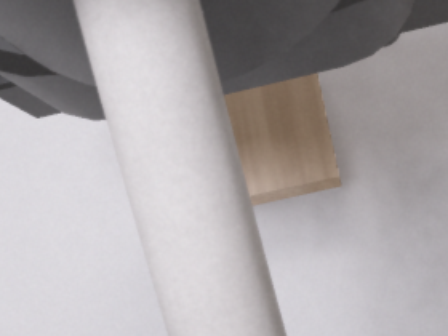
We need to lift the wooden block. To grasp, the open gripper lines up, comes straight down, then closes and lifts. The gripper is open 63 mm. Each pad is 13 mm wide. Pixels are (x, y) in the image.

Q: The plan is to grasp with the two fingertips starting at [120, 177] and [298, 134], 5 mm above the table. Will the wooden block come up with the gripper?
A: No.
